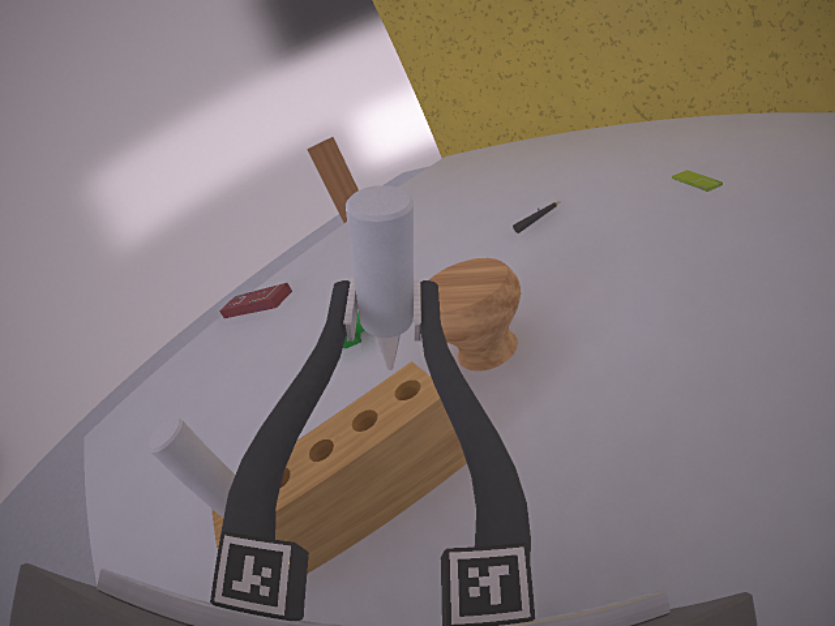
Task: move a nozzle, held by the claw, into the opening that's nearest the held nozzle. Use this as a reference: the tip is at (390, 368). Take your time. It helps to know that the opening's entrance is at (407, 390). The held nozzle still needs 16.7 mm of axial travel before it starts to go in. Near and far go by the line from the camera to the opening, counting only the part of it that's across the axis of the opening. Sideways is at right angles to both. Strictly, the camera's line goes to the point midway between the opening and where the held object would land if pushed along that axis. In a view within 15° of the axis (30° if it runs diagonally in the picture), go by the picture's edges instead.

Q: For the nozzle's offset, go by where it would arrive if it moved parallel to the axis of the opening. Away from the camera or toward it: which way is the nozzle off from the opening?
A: toward
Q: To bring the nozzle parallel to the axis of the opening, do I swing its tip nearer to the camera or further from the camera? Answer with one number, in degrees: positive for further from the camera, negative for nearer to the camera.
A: -23
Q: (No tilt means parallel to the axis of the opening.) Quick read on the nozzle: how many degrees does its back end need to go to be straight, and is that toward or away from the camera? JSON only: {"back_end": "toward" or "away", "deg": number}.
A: {"back_end": "away", "deg": 23}
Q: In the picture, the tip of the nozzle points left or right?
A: left
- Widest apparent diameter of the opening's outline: 28 px
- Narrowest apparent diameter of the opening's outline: 17 px
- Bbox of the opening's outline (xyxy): [394, 380, 420, 400]
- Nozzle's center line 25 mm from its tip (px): (387, 325)
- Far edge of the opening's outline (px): (403, 382)
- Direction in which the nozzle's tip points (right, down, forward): [0.00, 0.71, 0.70]
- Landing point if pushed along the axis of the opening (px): (407, 397)
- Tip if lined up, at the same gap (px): (391, 361)
